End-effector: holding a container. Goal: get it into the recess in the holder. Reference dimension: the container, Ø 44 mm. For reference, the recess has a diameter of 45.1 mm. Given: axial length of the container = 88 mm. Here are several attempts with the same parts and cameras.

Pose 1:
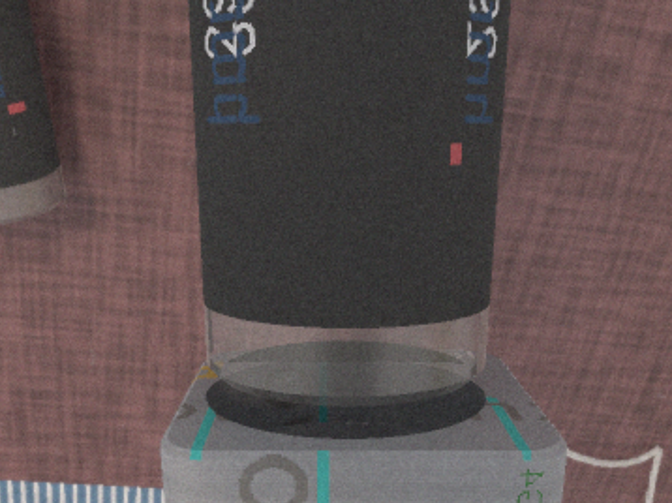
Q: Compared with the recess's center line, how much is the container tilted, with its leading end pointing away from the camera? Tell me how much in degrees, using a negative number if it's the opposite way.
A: 0.0
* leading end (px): (345, 369)
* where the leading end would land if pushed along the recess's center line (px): (345, 392)
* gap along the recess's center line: 4 mm

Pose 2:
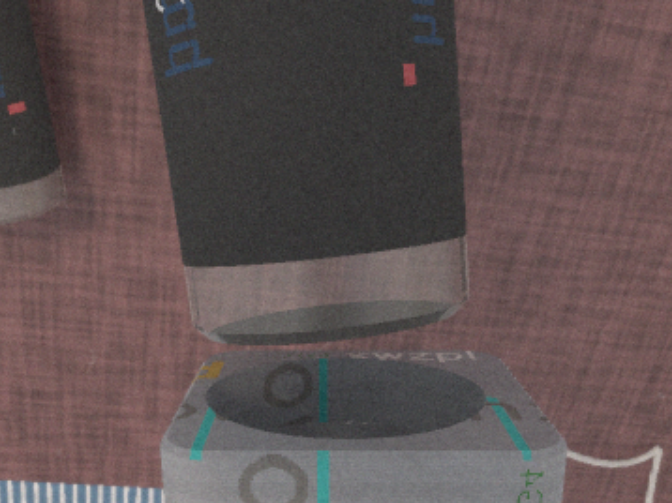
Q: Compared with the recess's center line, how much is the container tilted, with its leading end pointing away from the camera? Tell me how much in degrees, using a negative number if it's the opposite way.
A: -3.3
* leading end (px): (331, 320)
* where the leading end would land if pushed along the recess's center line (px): (331, 387)
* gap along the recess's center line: 11 mm

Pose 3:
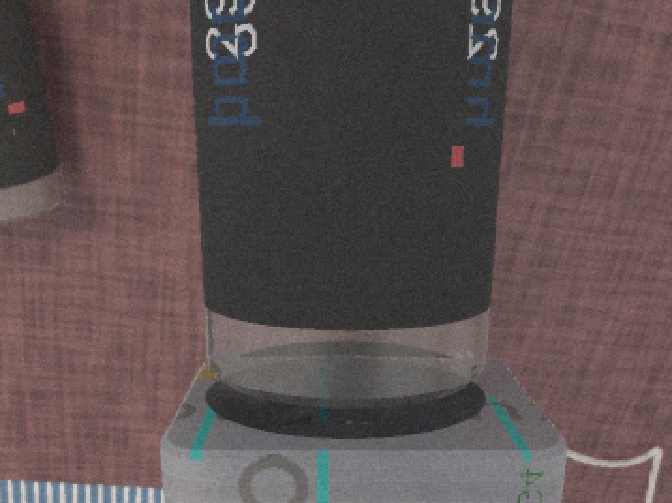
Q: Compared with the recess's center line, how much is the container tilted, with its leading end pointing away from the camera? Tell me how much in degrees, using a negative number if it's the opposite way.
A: 0.4
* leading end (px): (345, 369)
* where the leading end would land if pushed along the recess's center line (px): (345, 392)
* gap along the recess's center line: 4 mm

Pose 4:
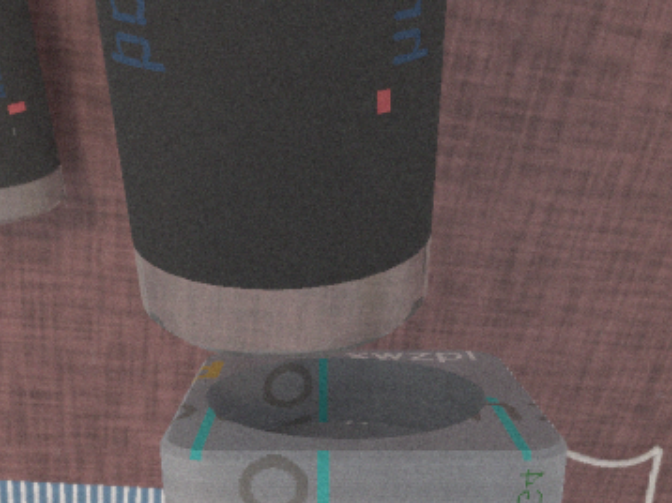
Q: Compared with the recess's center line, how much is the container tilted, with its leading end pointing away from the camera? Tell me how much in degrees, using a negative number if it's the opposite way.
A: 15.7
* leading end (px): (285, 295)
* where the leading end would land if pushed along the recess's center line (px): (287, 391)
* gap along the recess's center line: 16 mm
